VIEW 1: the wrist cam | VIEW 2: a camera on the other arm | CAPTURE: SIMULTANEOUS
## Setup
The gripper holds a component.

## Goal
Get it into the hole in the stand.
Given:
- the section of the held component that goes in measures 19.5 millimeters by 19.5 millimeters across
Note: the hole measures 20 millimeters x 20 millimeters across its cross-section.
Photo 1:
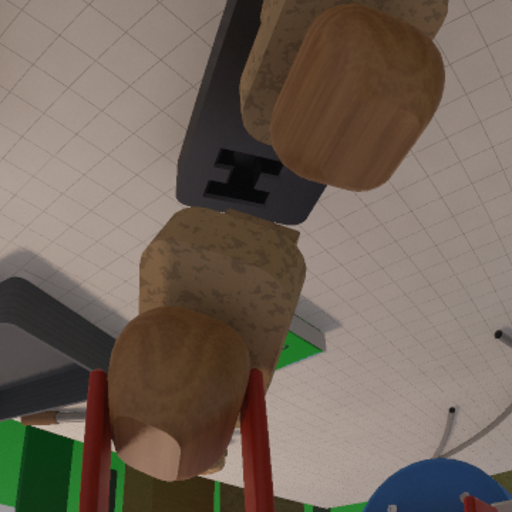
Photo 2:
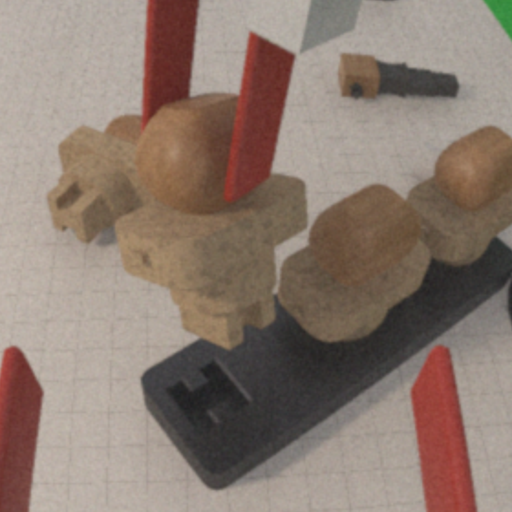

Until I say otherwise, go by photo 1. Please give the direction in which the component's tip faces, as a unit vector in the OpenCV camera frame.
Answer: [0.40, -0.69, 0.60]
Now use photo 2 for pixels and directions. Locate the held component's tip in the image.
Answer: [229, 325]
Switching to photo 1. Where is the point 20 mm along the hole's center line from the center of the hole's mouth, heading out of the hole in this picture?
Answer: [247, 226]
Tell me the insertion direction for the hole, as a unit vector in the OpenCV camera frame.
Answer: [0.03, -0.89, 0.45]
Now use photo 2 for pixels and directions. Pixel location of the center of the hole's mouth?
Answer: [207, 393]
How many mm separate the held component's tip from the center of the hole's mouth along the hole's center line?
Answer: 33.8 mm
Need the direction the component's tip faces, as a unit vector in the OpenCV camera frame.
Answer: [0.10, 0.85, 0.52]
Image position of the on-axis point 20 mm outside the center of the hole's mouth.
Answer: [207, 362]
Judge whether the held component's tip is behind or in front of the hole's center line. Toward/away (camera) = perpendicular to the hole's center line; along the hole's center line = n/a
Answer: behind
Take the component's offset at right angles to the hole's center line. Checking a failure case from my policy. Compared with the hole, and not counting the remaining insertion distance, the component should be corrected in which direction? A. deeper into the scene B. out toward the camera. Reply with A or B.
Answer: B
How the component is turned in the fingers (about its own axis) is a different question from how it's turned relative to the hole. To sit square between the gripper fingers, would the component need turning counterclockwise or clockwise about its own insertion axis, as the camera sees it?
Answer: Counterclockwise
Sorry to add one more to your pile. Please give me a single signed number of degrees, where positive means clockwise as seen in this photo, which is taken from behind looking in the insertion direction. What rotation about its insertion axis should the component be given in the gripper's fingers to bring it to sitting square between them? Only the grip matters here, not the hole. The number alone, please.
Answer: -3.9
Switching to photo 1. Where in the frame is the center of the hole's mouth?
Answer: [244, 180]
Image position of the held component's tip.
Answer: [258, 247]
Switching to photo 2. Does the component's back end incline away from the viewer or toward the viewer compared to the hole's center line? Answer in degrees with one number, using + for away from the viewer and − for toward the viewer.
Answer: 24.5
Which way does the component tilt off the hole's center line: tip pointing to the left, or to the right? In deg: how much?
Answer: 7.8° right
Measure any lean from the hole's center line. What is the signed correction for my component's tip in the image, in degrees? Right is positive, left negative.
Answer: -7.8°
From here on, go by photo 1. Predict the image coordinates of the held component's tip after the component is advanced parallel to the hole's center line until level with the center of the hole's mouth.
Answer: [252, 163]
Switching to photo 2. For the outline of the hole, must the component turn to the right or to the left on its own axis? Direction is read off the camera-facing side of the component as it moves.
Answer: left
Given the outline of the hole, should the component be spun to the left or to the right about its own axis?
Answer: left
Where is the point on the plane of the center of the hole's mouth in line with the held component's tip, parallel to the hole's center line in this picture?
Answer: [226, 382]
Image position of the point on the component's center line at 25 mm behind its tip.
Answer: [219, 249]
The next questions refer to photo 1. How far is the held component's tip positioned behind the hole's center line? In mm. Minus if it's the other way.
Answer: -7.2
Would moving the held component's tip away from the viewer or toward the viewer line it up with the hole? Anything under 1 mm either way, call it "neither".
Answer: away
